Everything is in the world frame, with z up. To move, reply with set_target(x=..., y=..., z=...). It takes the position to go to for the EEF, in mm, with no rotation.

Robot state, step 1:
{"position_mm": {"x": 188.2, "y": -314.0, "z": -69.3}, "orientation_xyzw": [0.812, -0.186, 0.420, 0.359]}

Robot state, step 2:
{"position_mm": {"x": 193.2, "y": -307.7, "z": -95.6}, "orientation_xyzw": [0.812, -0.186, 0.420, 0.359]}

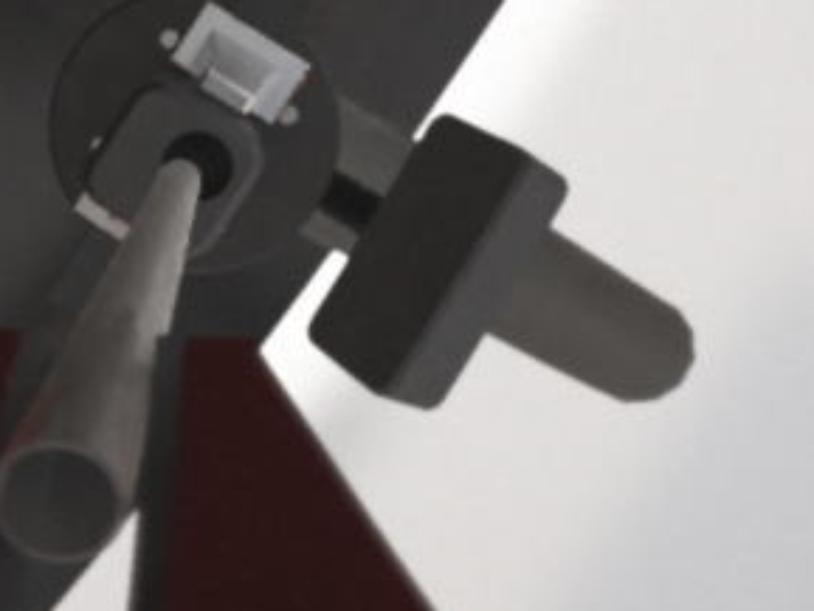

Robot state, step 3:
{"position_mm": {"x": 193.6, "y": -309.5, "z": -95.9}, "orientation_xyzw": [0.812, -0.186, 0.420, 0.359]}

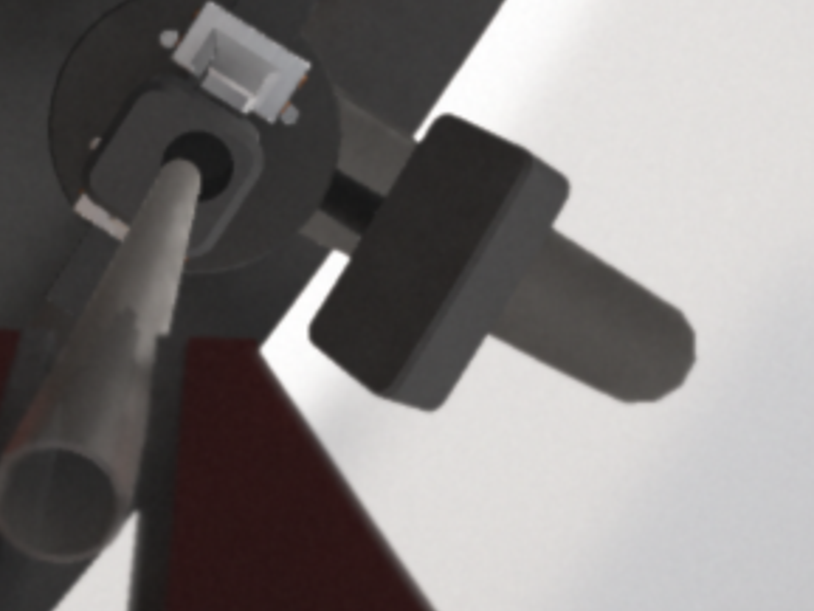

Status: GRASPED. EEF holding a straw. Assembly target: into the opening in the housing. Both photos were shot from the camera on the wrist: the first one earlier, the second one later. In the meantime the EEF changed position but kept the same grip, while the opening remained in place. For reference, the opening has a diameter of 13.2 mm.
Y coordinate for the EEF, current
-309.5
